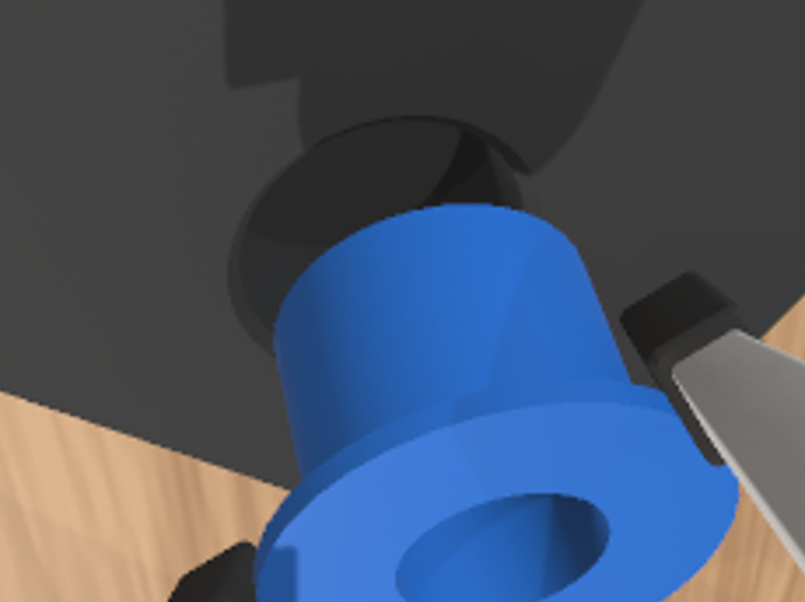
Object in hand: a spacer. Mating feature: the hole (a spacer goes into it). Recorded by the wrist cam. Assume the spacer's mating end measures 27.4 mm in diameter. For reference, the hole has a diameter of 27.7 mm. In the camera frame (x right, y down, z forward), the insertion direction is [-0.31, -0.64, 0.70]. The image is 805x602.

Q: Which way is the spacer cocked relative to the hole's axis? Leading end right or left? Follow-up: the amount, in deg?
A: Right, 7°
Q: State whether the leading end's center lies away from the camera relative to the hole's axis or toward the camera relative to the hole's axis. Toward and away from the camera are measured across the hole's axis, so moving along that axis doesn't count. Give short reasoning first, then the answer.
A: Leading end at [433, 321], hole at [389, 255]
Gap along the axis ≈ 13.0 mm
Pushed straight in, it lands at [391, 231]
Its miss has a component of 21.0 px toward the camera
Scale that way ≈ 8.18 px/mm
Offset = 21.0 / 8.18 = 2.6 mm
Answer: Toward
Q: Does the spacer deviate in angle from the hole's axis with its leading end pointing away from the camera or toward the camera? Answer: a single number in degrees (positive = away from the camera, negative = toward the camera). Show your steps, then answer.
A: Leading end at [433, 321]
20 mm back along its center line: [490, 514]
If it were straight, that would be at [513, 489]
The difference has a component of 15.8 px away from the camera
At about 8.1 px/mm, that's 15.8 / 8.1 = 2.0 mm
Its tail end leans asin(2.0 / 20) = 6° that way, so its leading end points toward the camera
Answer: -6
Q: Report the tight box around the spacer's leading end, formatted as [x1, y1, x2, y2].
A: [274, 205, 586, 420]
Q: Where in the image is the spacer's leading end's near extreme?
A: [384, 220]
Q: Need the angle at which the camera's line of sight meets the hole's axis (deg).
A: 41°
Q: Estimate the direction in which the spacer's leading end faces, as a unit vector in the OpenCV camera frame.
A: [-0.23, -0.74, 0.63]
